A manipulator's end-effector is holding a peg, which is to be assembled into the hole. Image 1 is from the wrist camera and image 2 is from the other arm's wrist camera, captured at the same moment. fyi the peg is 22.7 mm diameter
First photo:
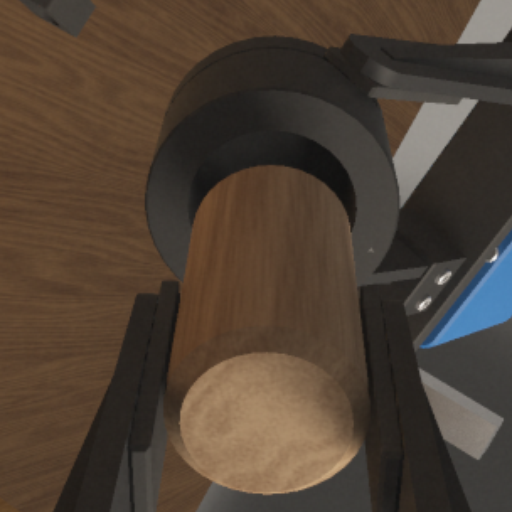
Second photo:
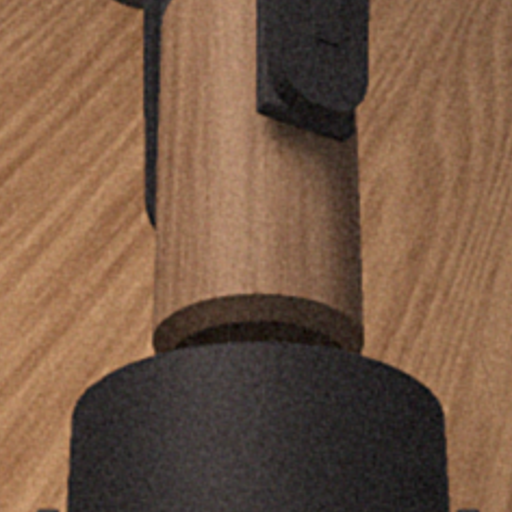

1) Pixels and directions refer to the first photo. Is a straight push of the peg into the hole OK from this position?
Yes. It's lined up and straight, so push it straight in.
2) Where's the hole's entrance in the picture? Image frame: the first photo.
[272, 209]
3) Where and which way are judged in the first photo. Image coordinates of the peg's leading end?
[271, 231]
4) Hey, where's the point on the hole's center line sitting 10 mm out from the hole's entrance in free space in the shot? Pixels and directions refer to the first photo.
[271, 240]
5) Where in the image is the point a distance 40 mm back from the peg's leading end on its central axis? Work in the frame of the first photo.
[267, 395]
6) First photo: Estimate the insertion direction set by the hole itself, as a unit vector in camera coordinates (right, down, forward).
[0.01, -0.46, 0.89]
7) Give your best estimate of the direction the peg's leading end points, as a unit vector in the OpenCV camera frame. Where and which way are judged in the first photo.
[0.01, -0.46, 0.89]
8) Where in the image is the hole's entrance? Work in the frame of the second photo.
[258, 424]
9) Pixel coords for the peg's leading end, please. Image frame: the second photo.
[258, 361]
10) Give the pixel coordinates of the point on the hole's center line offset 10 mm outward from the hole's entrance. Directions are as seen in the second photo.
[258, 338]
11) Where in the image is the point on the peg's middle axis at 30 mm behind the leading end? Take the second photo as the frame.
[258, 126]
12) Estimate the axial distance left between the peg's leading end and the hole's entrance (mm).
7.3 mm
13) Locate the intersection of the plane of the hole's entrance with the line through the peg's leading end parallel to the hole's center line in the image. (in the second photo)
[258, 424]
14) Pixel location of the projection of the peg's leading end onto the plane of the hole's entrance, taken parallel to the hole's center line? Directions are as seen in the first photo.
[272, 209]
